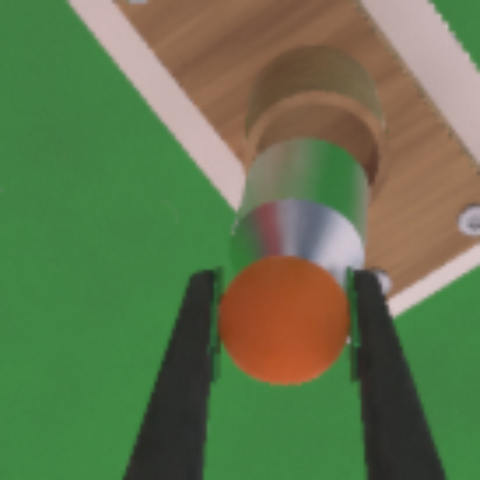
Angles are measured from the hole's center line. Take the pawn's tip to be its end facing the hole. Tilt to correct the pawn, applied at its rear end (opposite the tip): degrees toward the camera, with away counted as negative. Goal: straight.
6°
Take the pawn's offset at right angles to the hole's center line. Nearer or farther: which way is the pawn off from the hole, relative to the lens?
Nearer
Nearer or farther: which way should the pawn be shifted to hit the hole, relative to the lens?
Farther
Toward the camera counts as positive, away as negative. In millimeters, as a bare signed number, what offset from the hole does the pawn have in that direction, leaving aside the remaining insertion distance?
1.1
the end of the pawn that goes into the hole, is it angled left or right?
right
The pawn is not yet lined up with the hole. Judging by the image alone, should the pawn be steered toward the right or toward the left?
Toward the right
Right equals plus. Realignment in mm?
1.7 mm
